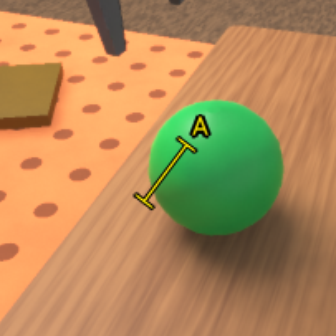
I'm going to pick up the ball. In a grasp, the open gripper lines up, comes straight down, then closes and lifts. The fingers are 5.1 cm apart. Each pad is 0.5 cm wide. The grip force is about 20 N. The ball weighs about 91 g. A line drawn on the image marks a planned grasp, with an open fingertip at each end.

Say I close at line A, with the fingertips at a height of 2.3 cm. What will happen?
A finger catches its edge, and pushes it aside.
